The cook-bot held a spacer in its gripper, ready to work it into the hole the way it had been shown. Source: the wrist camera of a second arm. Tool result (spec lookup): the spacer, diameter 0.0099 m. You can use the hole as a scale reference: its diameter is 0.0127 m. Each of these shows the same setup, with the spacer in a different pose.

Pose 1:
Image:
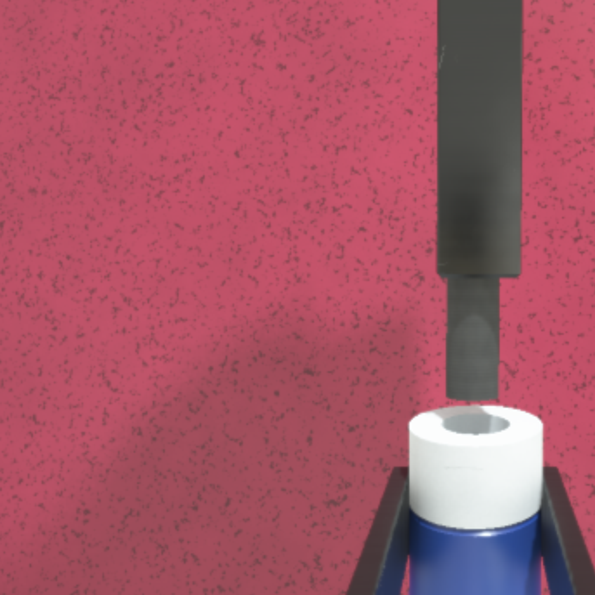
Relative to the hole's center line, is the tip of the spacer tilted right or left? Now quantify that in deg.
0°
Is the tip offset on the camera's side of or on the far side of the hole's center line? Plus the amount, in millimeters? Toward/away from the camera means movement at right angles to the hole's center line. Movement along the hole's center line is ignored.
2.5 mm to the far side
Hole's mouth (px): [475, 423]

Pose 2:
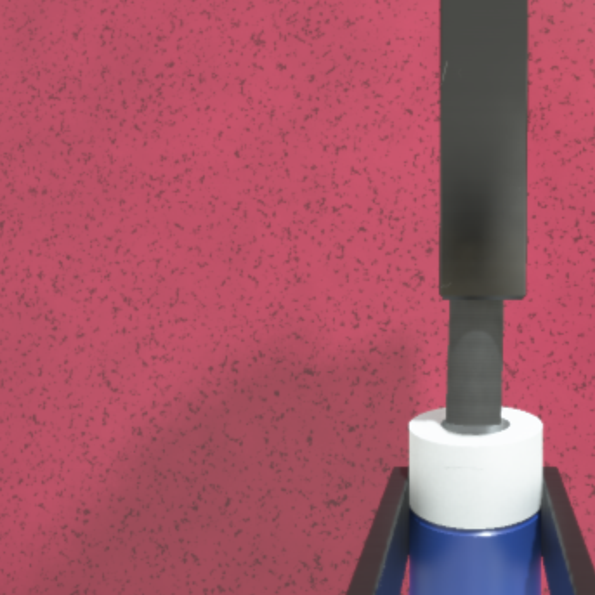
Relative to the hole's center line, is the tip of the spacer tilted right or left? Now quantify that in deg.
1° left
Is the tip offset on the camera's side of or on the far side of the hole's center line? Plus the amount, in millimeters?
3.5 mm to the camera's side
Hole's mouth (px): [475, 423]

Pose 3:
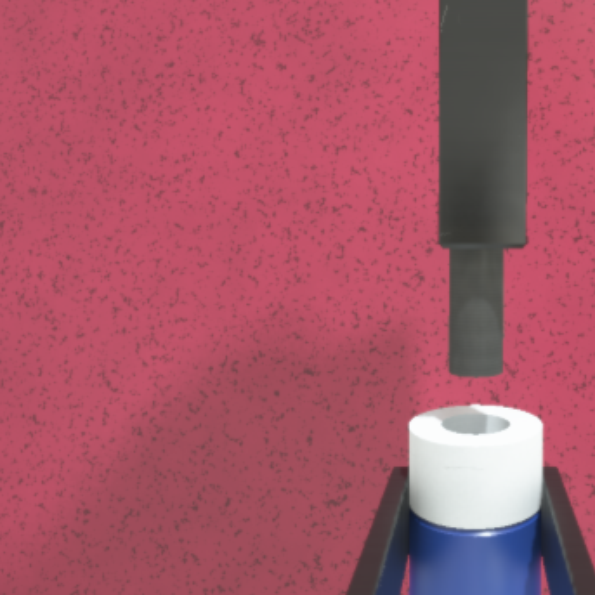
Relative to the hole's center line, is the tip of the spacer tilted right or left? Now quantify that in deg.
0°
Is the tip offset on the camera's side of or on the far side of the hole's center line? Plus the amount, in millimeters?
0.0 mm
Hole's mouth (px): [475, 423]

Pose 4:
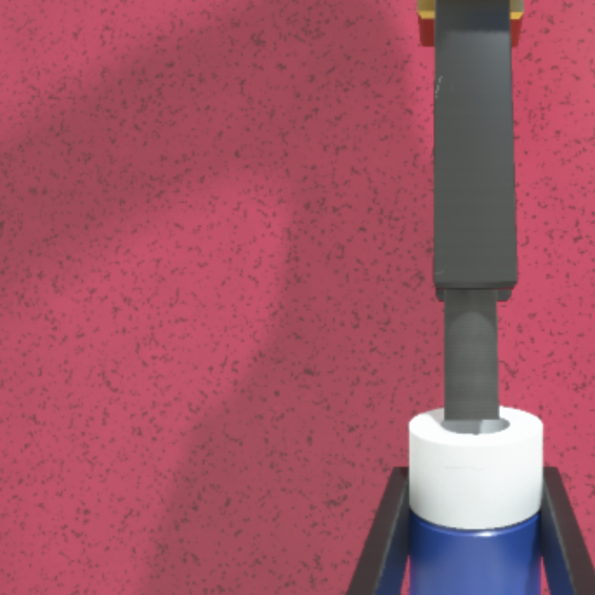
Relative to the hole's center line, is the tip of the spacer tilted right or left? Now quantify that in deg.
1° right
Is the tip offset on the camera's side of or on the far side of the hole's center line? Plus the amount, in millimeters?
2.5 mm to the camera's side
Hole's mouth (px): [475, 423]
